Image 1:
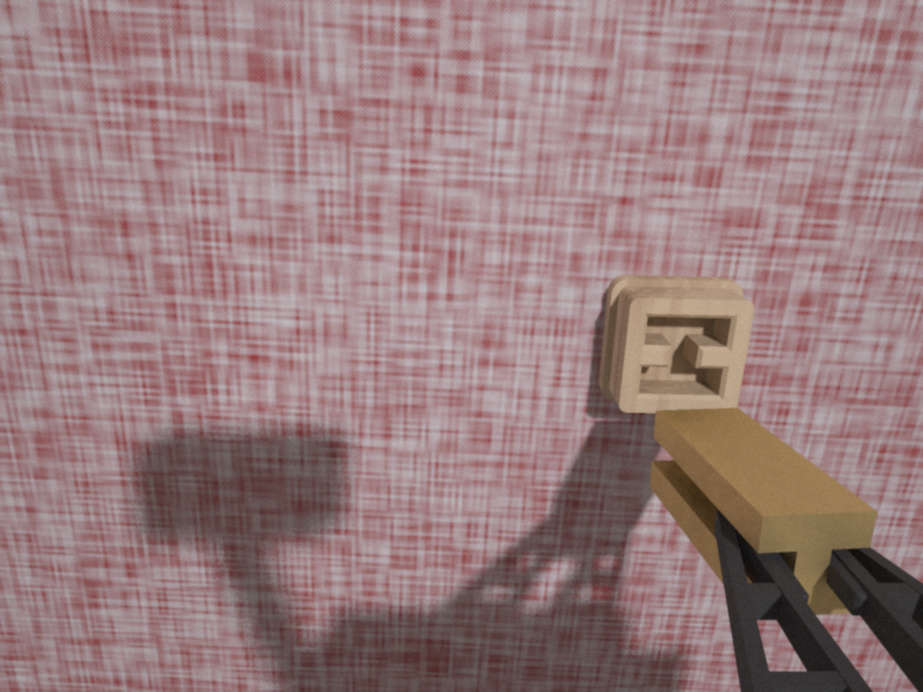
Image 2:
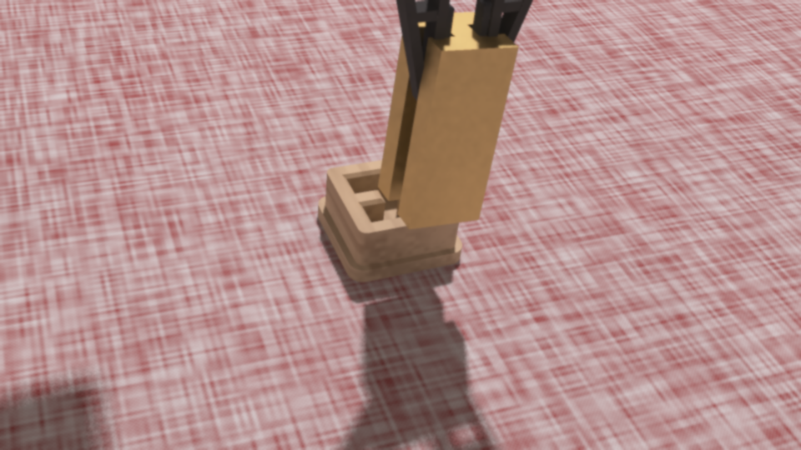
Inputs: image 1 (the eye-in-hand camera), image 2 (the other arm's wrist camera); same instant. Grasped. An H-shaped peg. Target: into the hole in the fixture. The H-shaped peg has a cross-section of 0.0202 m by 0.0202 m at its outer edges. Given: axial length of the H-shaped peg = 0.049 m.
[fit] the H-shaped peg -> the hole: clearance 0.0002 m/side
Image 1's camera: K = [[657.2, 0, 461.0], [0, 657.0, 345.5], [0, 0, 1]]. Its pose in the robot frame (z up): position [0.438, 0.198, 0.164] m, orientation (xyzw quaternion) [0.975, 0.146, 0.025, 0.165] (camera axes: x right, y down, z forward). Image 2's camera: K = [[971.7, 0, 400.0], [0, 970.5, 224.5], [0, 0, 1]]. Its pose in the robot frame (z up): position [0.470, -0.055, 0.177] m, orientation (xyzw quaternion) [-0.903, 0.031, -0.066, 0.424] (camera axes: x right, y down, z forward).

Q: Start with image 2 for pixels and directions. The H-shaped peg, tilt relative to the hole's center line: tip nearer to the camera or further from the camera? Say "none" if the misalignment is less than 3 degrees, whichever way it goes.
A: Nearer

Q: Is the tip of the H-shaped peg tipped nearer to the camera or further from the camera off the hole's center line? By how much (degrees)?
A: 5 degrees nearer

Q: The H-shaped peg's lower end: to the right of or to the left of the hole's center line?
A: Right

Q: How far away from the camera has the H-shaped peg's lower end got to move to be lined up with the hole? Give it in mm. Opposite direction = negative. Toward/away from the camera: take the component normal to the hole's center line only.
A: +16.8

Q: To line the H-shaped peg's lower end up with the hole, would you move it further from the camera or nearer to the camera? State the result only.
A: Further

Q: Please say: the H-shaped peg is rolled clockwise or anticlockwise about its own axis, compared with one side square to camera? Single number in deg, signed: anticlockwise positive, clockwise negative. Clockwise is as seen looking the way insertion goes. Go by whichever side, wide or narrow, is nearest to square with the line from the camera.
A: +31

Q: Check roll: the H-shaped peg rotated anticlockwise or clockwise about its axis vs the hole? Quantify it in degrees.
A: 1 degree anticlockwise

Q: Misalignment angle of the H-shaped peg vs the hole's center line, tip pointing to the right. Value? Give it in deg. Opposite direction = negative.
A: -2
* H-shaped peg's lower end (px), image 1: [693, 447]
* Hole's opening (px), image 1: [685, 358]
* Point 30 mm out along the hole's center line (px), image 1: [731, 408]
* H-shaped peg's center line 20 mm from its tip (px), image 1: [732, 486]
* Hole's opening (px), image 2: [392, 191]
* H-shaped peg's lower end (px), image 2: [427, 203]
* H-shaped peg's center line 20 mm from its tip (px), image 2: [440, 137]
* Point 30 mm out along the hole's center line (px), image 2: [402, 101]
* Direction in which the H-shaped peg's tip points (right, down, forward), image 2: [-0.14, 0.82, 0.56]
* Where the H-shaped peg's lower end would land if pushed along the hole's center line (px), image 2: [423, 233]
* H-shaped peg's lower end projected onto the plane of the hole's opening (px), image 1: [679, 428]

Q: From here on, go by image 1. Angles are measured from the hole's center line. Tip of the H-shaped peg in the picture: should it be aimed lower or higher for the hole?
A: higher
